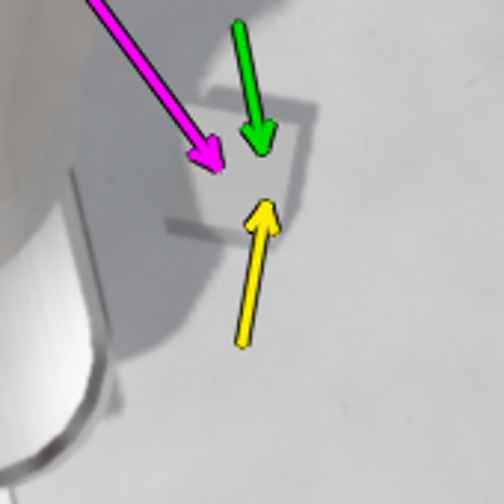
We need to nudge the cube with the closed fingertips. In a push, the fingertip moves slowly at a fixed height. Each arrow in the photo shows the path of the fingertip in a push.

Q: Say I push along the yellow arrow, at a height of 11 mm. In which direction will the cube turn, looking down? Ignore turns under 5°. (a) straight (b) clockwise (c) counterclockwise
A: c
